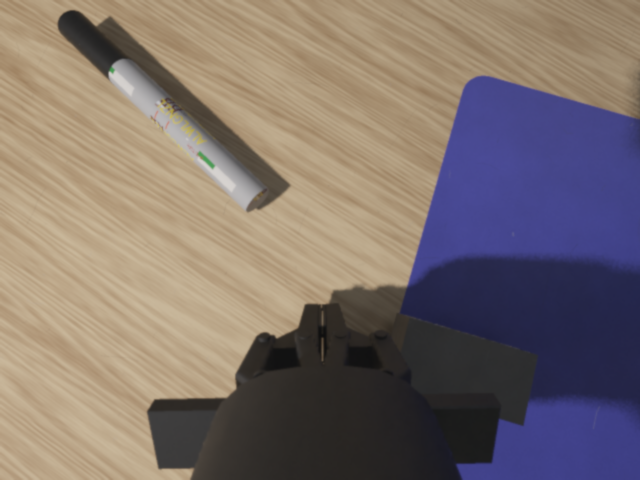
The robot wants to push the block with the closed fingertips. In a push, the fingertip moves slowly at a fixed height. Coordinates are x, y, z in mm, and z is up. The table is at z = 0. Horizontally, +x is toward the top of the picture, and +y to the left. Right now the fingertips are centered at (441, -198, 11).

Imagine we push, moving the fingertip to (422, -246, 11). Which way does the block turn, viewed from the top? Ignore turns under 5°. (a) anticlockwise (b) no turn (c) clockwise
a
